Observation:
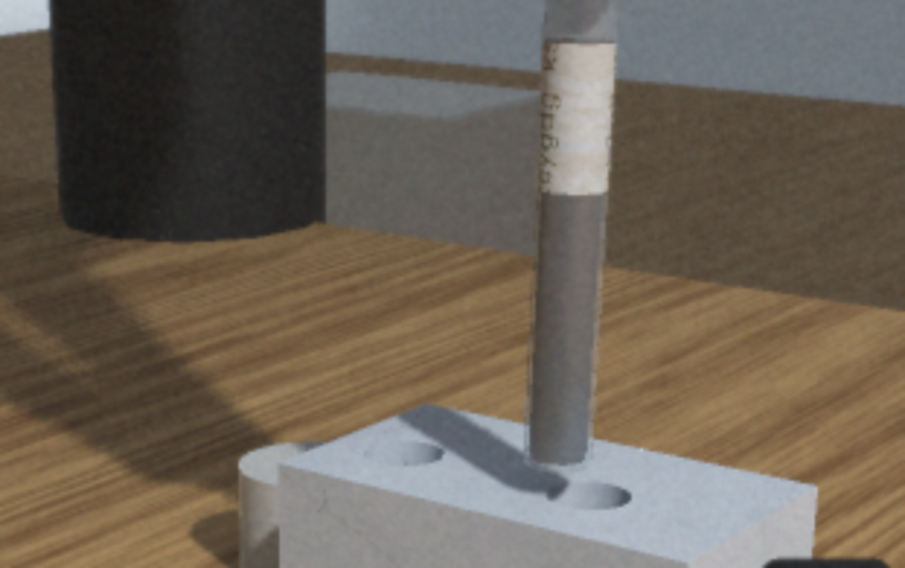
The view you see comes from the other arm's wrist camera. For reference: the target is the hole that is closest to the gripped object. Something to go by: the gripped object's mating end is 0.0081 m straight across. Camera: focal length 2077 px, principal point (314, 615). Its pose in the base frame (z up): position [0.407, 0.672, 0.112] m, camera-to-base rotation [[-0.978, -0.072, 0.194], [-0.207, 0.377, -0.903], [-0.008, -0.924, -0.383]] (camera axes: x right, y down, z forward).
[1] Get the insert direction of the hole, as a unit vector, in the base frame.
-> [0.00, 0.00, -1.00]
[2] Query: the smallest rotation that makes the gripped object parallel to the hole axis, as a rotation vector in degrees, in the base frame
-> [-3, 1, 0]
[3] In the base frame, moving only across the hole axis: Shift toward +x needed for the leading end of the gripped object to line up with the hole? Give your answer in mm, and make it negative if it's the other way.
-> -3.9
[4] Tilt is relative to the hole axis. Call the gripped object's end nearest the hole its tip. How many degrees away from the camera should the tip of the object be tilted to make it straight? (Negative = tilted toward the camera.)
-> 3°
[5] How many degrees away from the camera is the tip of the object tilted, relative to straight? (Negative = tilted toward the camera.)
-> -3°
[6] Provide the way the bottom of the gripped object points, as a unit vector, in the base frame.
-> [0.01, 0.05, -1.00]
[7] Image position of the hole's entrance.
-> (588, 495)
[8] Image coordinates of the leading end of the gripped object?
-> (557, 464)
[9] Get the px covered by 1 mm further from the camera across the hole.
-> 2.8
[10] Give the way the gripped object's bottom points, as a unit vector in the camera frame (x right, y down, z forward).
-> [-0.01, 0.94, 0.34]
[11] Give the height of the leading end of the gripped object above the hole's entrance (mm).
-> 3.6 mm
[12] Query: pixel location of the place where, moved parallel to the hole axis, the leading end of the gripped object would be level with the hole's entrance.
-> (555, 493)
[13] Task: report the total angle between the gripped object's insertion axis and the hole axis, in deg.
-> 3°
